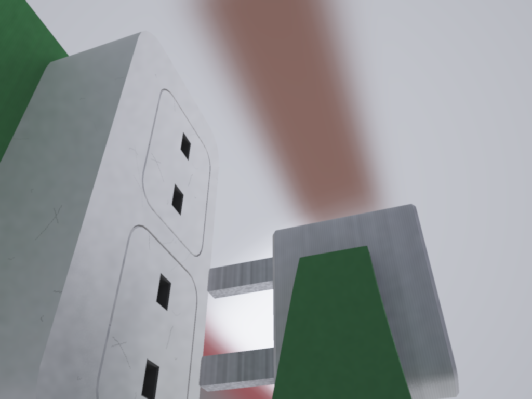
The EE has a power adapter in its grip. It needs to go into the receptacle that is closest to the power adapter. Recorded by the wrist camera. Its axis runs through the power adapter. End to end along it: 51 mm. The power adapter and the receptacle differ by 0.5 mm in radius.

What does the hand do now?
It's lined up and straight, so guide it straight in.
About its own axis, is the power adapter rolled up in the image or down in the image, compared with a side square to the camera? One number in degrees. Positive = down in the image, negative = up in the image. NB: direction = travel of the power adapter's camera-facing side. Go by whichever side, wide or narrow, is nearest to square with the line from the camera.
-26
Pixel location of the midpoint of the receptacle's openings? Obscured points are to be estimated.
[157, 333]
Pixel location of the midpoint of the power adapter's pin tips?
[206, 326]
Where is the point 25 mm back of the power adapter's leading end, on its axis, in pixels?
[311, 310]
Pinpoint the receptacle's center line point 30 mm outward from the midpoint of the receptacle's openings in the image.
[276, 316]
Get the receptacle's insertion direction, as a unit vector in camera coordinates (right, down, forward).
[-0.95, 0.20, 0.26]
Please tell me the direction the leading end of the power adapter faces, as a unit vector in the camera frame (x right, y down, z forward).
[-0.95, 0.20, 0.26]
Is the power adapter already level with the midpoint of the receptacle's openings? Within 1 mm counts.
No
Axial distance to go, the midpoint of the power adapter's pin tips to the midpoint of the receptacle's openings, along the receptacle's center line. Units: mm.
13 mm
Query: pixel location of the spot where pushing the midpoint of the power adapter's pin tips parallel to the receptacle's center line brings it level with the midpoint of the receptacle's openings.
[157, 333]
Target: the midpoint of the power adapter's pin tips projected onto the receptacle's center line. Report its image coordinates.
[206, 326]
